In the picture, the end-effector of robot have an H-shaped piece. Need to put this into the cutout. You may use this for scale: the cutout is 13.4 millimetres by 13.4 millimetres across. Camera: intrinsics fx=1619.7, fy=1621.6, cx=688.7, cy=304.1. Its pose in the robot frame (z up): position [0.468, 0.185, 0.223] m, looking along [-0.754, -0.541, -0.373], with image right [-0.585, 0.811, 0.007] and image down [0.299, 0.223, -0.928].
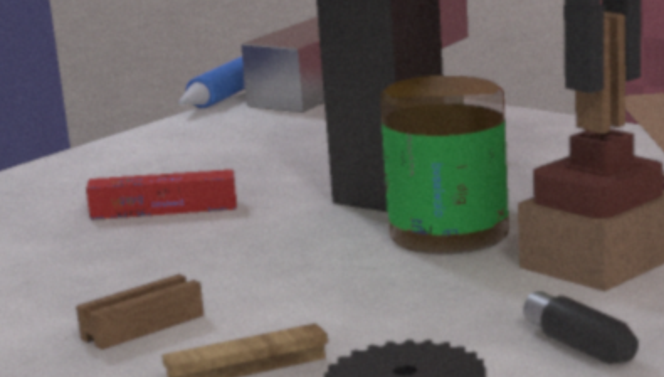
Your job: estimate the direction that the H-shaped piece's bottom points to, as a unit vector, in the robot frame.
[0.01, 0.00, -1.00]
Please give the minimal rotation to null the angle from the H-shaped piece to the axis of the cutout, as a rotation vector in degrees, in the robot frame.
[0, 0, 0]
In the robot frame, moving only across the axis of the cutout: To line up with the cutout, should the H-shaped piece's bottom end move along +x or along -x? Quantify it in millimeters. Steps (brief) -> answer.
Move right ≈ 0.5 mm, along [-0.63, 0.78, 0.00]
Move to the far side ≈ 14.2 mm, along [-0.78, -0.63, 0.00]
x: 0.5 × -0.63 + 14.2 × -0.78 = -11.4 mm
Final answer: -x, 11.4 mm
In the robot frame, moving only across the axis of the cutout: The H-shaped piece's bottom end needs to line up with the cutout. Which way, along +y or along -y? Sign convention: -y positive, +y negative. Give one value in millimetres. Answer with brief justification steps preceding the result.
Move right ≈ 0.5 mm, along [-0.63, 0.78, 0.00]
Move to the far side ≈ 14.2 mm, along [-0.78, -0.63, 0.00]
y: 0.5 × 0.78 + 14.2 × -0.63 = -8.6 mm
Final answer: 8.6
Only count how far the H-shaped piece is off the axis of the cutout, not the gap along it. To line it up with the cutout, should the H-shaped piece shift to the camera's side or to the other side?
the other side
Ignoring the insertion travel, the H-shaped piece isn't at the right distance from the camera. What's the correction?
Move it farther from the camera.
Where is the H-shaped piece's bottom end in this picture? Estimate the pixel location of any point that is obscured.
(600, 127)
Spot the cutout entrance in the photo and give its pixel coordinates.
(601, 134)
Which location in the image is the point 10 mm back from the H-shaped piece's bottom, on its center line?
(600, 101)
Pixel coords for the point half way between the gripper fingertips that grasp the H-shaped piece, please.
(603, 83)
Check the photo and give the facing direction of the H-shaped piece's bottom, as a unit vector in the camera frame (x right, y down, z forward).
[-0.01, 0.93, 0.37]
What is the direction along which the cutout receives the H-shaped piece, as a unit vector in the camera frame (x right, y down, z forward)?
[-0.01, 0.93, 0.37]
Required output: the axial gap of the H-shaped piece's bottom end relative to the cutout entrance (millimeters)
6.8 mm
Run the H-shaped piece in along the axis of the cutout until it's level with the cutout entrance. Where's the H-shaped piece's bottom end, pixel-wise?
(600, 144)
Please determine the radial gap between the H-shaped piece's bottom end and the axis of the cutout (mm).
14.2 mm
